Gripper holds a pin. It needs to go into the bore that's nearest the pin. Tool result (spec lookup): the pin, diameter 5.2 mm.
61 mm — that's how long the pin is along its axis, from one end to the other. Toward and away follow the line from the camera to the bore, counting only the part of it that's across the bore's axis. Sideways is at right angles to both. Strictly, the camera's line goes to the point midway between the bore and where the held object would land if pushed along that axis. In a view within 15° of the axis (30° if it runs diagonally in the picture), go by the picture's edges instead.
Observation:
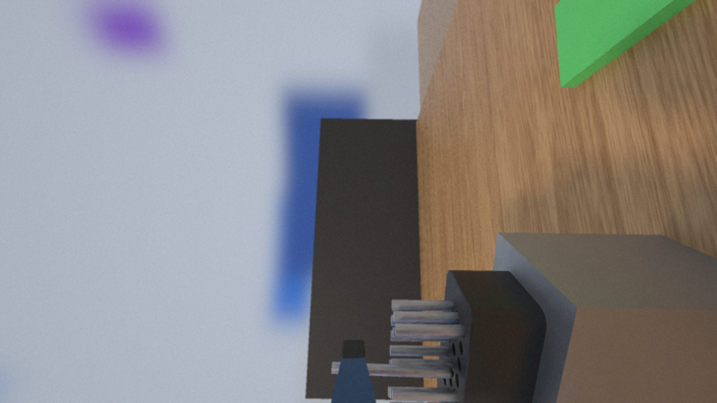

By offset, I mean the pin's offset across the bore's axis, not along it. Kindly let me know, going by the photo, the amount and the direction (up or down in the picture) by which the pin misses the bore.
Up, 3.1 mm
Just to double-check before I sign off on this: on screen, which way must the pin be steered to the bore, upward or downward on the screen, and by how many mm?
Downward, 3.1 mm
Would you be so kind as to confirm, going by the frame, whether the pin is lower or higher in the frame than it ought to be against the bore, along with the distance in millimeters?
Higher, 3.1 mm
